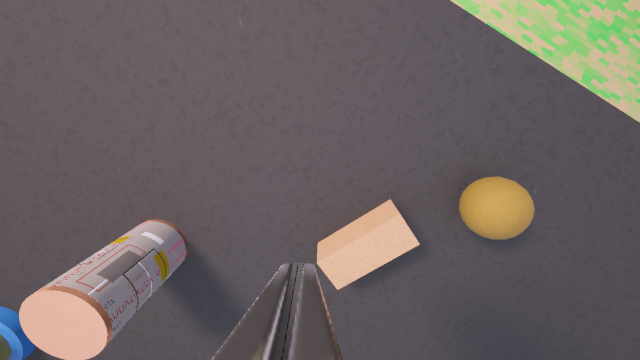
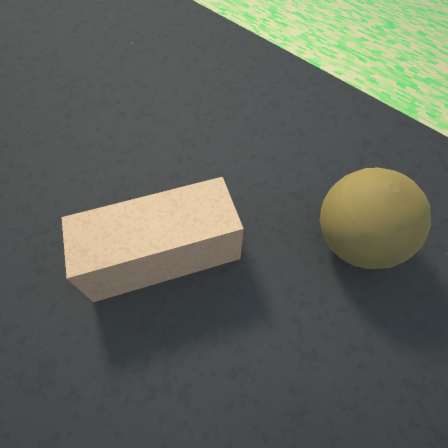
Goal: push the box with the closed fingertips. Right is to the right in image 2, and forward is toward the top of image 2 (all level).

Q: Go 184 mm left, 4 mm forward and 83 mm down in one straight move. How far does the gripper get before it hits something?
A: All the way
